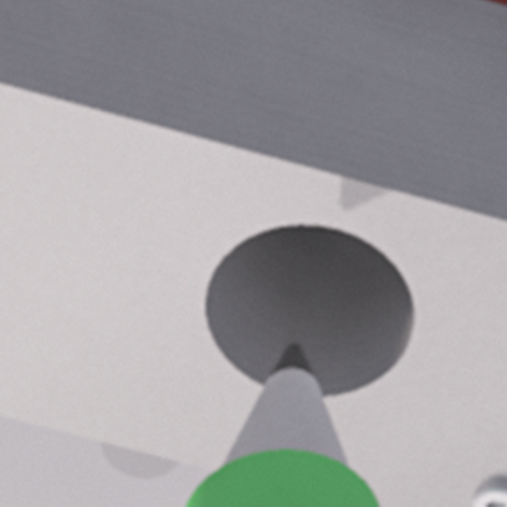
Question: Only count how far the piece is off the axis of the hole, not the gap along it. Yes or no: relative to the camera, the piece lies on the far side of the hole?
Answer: No

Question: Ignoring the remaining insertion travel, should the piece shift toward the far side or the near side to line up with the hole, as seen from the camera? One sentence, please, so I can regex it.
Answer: It should shift toward the far side.

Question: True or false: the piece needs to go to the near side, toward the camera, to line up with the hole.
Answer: False

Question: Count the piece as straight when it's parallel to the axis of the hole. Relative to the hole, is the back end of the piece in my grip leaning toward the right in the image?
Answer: Yes

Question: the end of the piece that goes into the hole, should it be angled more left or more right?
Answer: right
